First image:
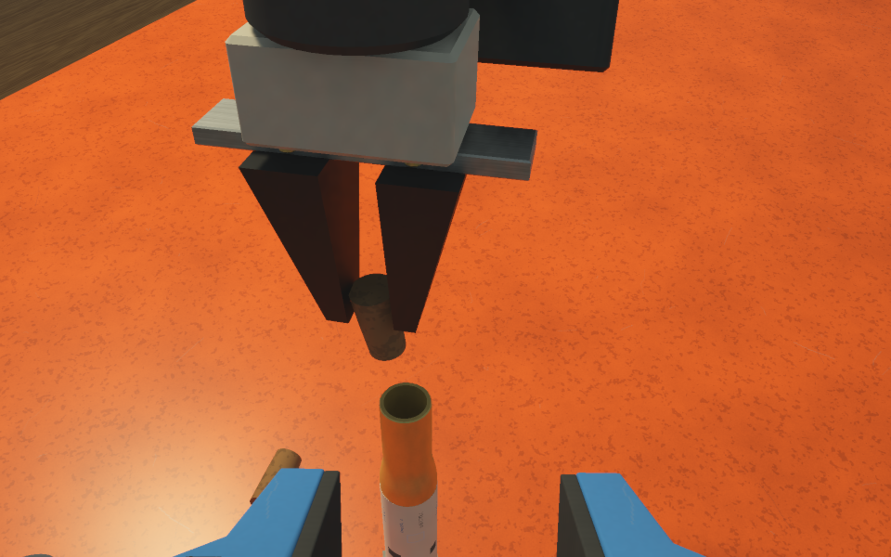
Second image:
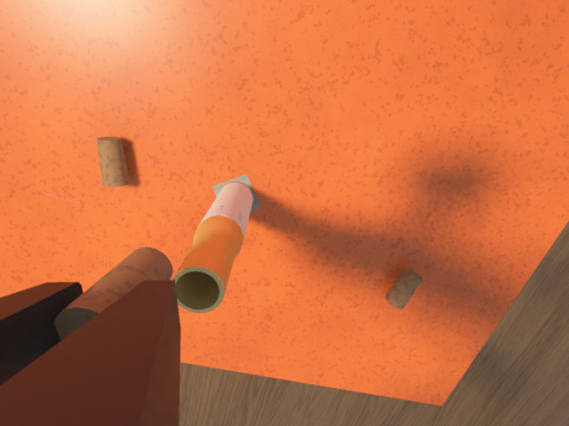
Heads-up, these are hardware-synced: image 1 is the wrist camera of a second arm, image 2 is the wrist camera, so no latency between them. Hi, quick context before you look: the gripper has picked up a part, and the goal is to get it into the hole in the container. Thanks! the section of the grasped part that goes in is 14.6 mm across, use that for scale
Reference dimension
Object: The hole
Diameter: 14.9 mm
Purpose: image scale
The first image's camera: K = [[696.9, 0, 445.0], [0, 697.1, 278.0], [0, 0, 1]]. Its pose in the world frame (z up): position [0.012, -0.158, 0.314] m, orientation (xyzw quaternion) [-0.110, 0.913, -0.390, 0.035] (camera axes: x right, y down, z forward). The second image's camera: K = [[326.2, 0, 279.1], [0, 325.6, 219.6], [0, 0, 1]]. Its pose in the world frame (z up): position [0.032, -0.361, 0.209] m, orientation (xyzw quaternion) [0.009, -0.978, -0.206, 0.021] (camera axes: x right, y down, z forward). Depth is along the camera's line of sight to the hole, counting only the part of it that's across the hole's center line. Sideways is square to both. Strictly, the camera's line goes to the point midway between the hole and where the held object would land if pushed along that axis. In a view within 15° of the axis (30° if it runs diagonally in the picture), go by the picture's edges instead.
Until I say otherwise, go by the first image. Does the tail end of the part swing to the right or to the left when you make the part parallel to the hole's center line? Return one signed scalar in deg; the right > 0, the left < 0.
8
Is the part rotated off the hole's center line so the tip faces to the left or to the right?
right
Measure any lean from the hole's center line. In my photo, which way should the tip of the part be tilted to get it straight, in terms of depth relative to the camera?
Toward the camera
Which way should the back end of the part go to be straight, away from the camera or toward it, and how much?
Away from the camera, 2 degrees.
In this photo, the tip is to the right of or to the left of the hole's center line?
left
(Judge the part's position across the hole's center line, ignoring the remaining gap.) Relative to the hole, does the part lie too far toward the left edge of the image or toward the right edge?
It lies too far toward the left edge.
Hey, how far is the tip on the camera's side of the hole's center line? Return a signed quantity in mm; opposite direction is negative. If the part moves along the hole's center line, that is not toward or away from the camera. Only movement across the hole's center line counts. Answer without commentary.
-16.8
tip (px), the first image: (387, 346)
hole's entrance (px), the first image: (405, 401)
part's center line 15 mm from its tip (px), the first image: (379, 317)
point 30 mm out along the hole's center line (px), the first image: (402, 338)
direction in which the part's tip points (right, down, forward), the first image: [0.13, 0.73, 0.67]
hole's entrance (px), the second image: (197, 290)
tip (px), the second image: (151, 266)
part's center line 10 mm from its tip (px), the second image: (133, 287)
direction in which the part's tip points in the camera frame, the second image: [0.11, -0.40, 0.91]
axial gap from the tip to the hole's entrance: 10.2 mm
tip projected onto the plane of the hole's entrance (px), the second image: (162, 251)
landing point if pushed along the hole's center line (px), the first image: (388, 366)
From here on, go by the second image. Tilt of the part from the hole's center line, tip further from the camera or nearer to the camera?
nearer
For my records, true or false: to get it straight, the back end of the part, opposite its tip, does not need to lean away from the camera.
True
